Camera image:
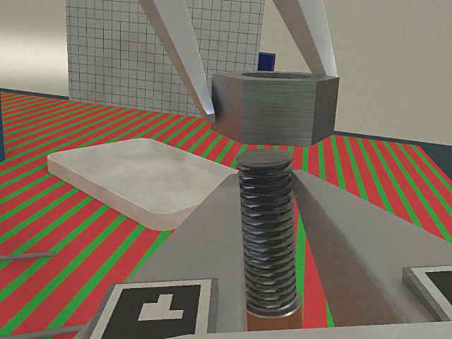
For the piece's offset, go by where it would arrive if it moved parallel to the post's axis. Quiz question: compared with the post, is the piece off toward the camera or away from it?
Toward it
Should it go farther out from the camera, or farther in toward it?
Farther out from the camera, 14.4 mm.
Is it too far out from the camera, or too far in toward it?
Too far in toward the camera, 14.4 mm.
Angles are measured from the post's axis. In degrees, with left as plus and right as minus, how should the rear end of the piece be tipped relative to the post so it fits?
+6°
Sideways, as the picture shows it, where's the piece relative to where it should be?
Too far right
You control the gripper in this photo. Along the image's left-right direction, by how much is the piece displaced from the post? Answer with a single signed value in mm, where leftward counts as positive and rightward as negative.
-3.4 mm
